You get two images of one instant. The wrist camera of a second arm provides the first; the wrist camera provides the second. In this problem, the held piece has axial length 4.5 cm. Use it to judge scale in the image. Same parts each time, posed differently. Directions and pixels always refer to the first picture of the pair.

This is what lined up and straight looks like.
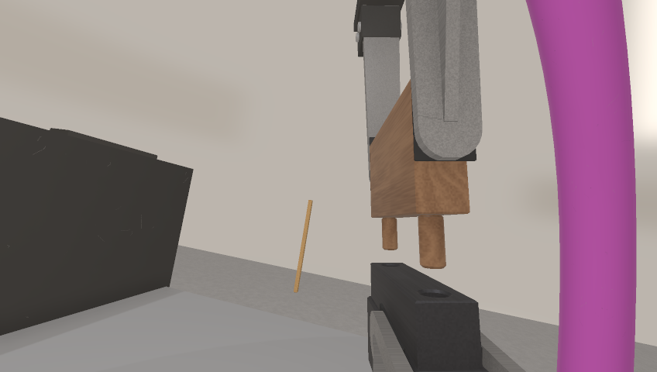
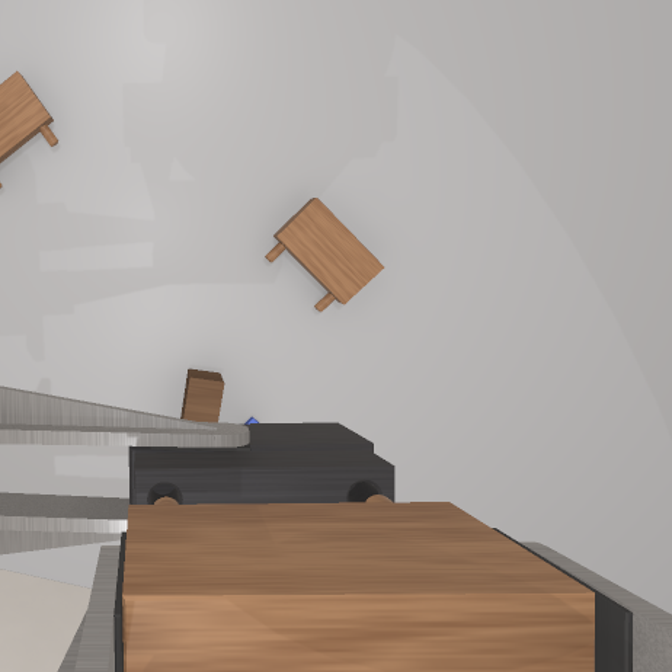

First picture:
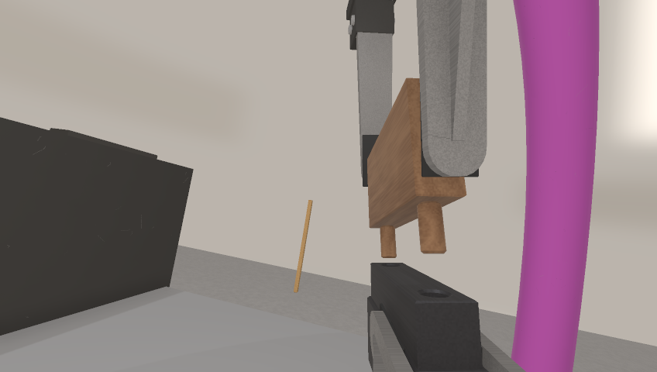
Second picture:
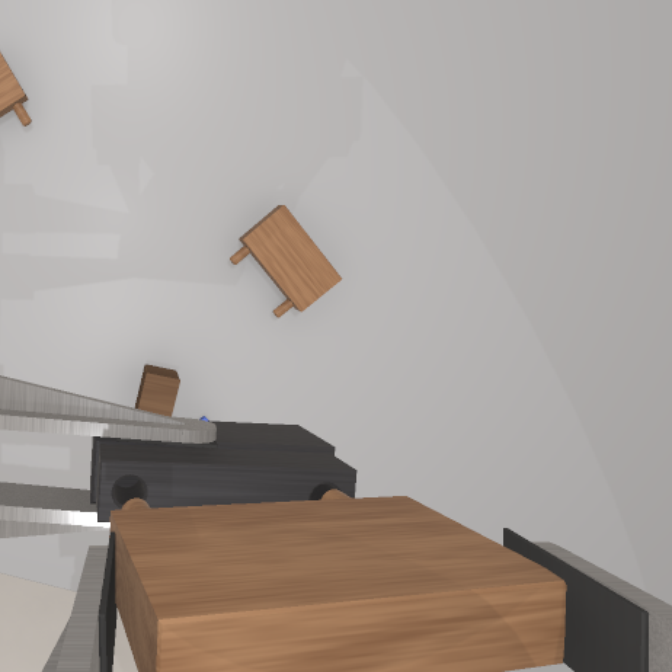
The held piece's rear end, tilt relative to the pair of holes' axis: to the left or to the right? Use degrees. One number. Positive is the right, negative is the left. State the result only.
-2
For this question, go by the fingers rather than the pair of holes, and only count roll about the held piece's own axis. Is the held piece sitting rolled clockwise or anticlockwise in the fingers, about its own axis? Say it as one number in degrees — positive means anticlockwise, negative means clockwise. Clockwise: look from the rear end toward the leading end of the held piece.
-3
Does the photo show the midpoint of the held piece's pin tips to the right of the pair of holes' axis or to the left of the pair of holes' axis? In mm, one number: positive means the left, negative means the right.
0.1
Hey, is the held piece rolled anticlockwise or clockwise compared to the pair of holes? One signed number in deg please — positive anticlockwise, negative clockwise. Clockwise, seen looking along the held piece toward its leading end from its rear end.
1

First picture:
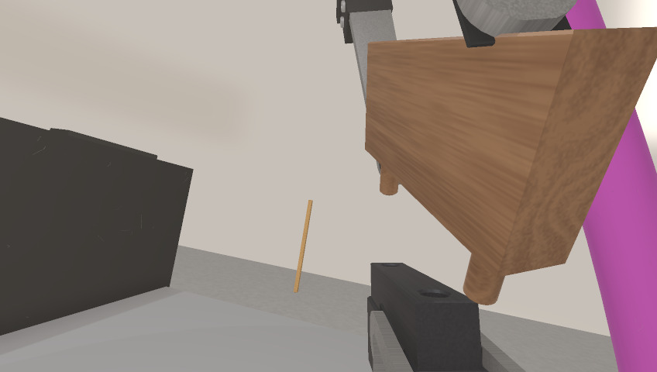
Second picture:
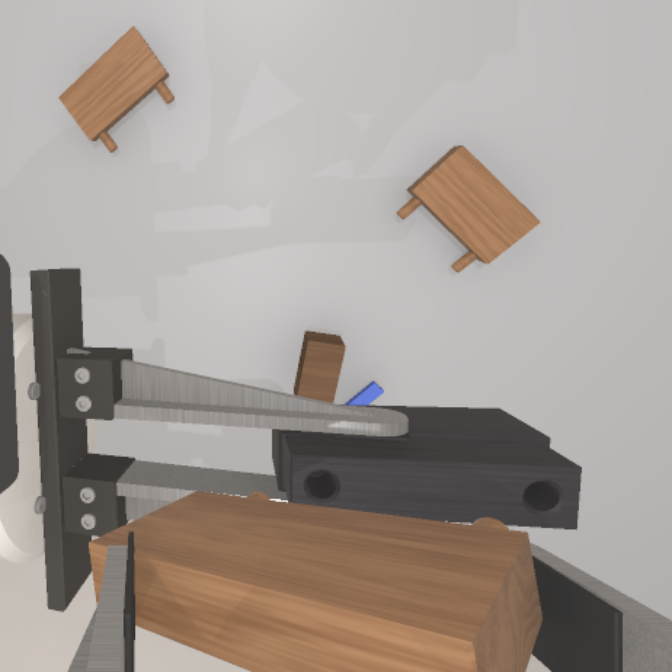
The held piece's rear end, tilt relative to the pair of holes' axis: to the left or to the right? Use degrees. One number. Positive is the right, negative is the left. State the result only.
7
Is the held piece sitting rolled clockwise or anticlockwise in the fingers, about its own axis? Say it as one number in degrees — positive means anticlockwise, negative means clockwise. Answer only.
10
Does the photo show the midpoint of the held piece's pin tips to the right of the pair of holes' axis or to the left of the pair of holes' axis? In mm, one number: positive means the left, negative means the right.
-4.7
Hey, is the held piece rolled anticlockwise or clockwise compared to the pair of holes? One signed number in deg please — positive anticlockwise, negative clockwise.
11
